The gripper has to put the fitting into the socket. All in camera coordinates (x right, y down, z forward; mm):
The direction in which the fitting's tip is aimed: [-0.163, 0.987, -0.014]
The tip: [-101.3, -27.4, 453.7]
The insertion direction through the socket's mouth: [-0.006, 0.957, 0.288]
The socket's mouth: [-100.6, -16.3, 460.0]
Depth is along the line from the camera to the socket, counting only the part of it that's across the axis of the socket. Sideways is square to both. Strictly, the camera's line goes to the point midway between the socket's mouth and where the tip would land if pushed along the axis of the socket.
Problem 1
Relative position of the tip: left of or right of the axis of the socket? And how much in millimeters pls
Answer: left, 1.5 mm

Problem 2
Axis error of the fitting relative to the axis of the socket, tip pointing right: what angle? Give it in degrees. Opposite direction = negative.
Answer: -13

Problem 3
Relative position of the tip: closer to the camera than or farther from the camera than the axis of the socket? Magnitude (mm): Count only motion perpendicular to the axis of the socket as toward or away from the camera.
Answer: closer, 2.6 mm

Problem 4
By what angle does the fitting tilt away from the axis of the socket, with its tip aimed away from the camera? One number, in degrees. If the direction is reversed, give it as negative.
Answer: -15
